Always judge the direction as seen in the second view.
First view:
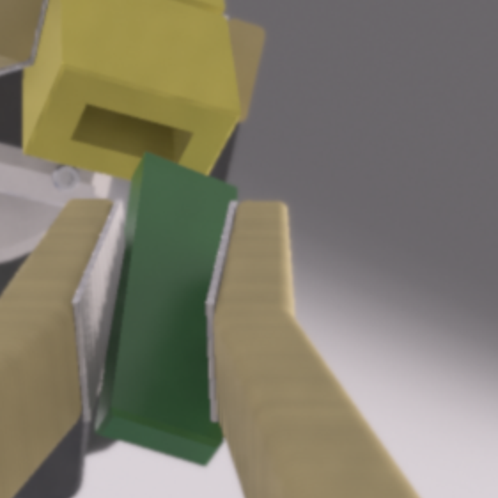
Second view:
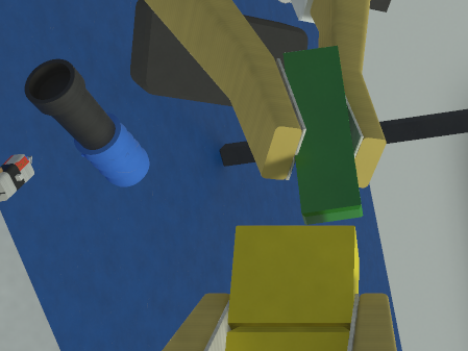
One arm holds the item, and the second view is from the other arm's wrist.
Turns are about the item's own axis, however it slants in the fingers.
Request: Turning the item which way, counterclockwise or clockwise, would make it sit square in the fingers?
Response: clockwise
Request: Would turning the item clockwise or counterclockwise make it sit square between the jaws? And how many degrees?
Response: clockwise, 28.0 deg
